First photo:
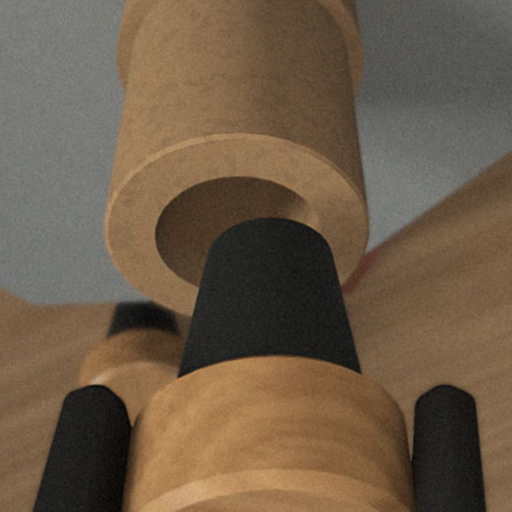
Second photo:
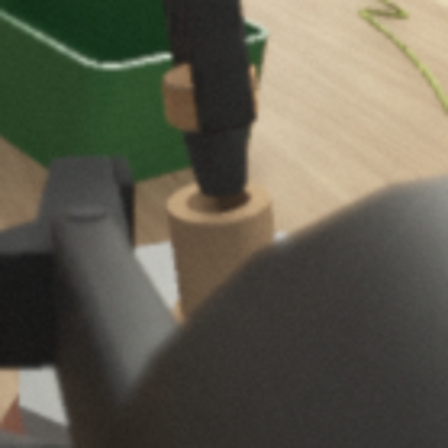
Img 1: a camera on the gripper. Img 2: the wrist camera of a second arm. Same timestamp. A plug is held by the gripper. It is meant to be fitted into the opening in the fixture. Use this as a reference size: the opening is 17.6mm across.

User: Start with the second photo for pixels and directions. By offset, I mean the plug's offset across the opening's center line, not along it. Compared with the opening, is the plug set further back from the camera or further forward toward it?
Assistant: Further forward
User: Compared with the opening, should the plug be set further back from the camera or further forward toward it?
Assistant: Further back
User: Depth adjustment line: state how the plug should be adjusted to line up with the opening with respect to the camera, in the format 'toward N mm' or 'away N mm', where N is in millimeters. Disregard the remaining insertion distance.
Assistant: away 3 mm
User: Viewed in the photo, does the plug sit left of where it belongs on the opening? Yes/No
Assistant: No
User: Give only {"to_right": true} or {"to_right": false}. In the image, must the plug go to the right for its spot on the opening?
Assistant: {"to_right": false}
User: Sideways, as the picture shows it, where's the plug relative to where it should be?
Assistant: Too far right
